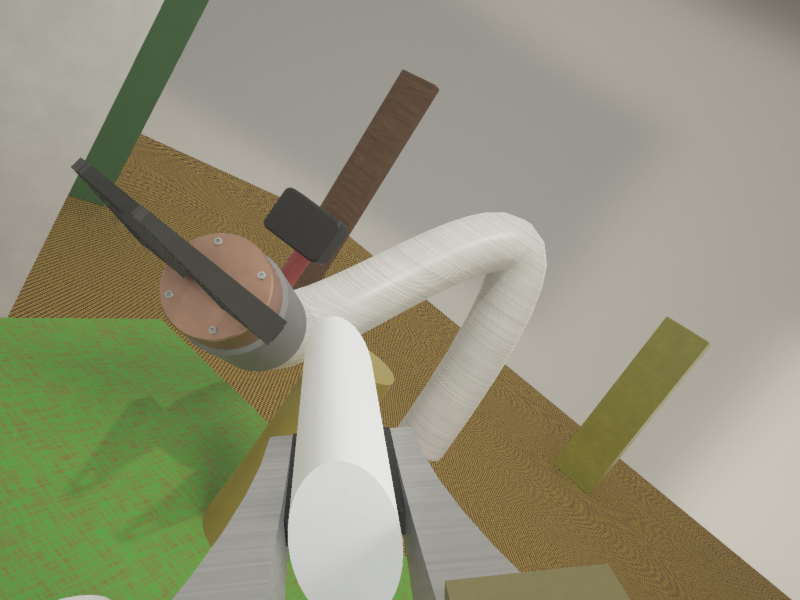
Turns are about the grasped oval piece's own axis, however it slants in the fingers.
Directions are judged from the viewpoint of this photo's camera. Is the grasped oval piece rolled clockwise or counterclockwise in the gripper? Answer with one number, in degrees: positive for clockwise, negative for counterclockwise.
-5
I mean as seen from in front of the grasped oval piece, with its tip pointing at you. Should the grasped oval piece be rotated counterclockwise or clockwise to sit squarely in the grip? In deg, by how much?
counterclockwise, 5°
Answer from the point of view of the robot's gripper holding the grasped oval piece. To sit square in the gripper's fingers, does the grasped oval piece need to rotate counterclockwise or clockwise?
clockwise
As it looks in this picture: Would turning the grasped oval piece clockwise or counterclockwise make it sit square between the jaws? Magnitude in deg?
clockwise, 5°
